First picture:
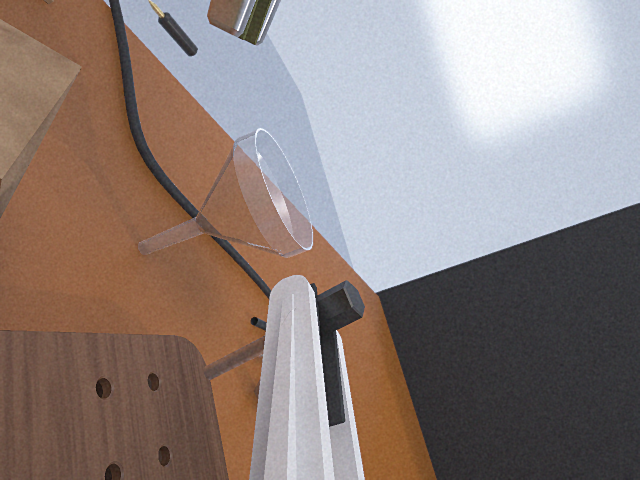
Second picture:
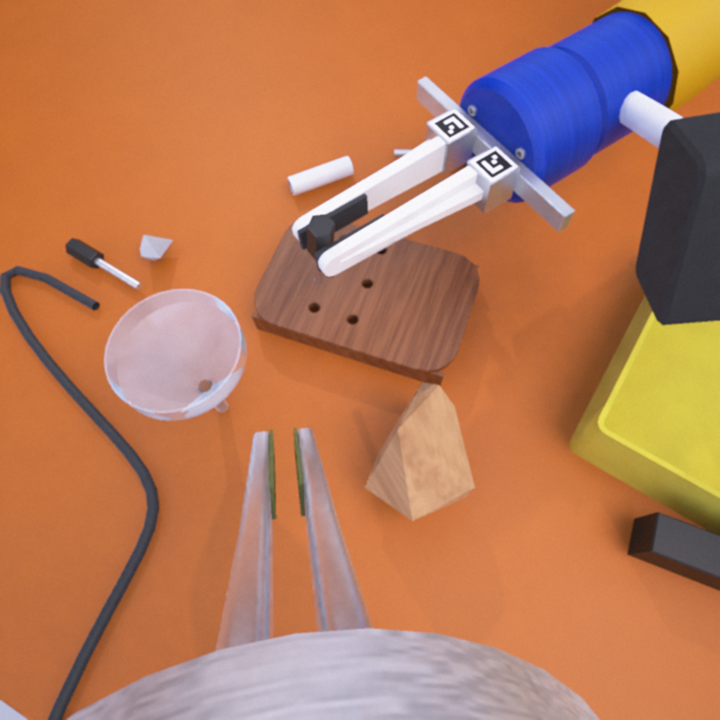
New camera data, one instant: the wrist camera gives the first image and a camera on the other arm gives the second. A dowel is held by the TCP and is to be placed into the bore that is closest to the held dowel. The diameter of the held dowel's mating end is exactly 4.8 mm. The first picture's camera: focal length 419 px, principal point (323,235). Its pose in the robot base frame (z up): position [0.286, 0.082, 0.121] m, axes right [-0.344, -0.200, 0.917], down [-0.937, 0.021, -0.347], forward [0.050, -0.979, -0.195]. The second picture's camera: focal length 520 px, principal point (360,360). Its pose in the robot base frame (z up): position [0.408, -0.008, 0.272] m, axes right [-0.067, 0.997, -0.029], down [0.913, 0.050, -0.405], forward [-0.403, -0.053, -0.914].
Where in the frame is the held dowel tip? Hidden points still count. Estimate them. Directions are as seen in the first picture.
(209,372)
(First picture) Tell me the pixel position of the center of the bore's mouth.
(154,381)
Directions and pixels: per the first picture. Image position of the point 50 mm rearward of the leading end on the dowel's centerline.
(333,308)
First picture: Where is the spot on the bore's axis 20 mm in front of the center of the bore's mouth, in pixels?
(203,365)
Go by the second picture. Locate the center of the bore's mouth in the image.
(314,307)
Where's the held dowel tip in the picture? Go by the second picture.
(318,280)
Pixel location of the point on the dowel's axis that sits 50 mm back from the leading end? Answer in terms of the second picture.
(320,233)
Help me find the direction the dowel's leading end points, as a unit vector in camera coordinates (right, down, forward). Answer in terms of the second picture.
[-0.09, 0.25, 0.96]
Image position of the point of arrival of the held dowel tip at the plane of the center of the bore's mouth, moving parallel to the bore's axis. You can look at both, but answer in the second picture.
(323,304)
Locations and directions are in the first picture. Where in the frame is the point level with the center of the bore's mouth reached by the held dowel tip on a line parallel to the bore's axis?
(148,392)
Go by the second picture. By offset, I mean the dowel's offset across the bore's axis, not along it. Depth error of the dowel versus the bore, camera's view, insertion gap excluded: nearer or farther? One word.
farther
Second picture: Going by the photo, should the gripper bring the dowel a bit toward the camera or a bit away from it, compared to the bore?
A bit toward the camera, 1 mm.
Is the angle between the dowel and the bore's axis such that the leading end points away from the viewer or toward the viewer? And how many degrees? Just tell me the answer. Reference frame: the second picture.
Away, 10°
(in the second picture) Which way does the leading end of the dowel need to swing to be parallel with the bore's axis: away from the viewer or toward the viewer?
Toward
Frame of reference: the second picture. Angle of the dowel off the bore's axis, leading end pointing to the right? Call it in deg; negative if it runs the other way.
-5
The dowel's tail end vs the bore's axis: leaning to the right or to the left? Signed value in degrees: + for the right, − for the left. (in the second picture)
5
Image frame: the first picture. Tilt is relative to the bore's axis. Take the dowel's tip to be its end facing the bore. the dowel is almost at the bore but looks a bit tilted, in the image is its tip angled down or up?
its tip is angled down.
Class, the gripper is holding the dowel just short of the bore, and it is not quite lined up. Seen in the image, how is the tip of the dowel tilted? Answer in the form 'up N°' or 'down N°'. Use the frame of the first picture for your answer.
down 7°
